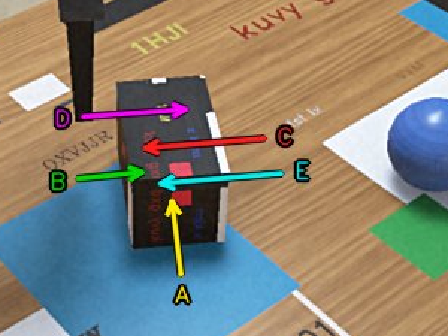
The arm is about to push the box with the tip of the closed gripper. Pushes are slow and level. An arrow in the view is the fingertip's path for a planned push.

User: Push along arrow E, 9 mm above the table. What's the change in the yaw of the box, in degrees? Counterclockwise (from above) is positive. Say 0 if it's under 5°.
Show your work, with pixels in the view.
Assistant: The push goes from (281, 173) to (161, 183).
In the view, it goes mostly left.
The center of mass is at (169, 159). Projected to the push's height, it's at (168, 183).
The push's line passes through the center of mass.
Pushing left, through the center of mass, slides it with almost no turn.
Answer: 0
